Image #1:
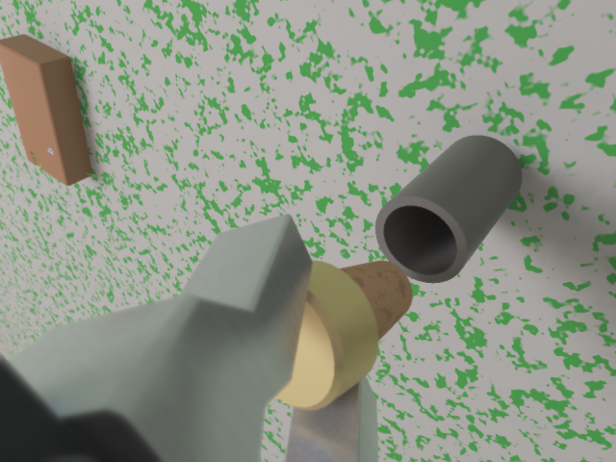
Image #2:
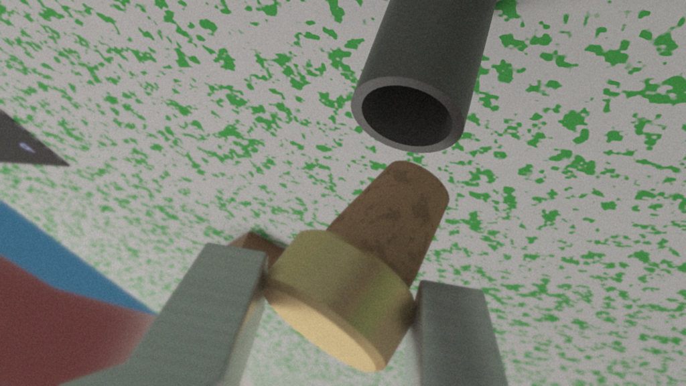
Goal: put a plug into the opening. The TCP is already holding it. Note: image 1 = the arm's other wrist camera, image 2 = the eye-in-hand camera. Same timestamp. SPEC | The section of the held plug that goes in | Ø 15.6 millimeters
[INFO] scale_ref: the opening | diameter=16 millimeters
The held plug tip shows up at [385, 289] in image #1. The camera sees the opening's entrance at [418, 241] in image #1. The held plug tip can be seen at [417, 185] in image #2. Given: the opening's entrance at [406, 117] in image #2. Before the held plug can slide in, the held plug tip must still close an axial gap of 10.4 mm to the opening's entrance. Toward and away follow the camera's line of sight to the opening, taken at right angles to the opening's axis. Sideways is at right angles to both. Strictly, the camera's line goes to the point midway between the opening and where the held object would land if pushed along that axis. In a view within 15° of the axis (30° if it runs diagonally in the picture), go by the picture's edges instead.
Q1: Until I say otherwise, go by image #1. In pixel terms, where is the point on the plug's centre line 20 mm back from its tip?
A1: [321, 324]
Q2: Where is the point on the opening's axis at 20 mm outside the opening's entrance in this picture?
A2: [368, 296]
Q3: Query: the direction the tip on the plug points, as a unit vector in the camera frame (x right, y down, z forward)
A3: [0.65, -0.21, 0.73]
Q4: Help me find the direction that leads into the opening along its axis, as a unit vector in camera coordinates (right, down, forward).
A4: [0.58, -0.47, 0.66]
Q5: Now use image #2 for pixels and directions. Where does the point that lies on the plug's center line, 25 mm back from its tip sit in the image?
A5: [334, 306]
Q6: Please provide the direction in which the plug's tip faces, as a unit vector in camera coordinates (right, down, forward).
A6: [0.55, -0.73, 0.41]
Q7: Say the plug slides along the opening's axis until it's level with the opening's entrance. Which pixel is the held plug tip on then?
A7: [431, 136]
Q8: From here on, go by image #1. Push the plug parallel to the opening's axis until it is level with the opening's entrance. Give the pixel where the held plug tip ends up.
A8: [409, 262]
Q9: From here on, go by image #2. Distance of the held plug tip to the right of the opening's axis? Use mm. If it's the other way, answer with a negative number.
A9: +5
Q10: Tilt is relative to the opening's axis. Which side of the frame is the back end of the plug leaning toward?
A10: Left
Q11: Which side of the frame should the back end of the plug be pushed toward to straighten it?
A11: Right
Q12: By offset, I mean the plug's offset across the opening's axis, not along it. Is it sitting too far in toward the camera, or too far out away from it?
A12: Too far out away from it
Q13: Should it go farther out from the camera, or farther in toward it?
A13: Farther in toward the camera, 3 mm.
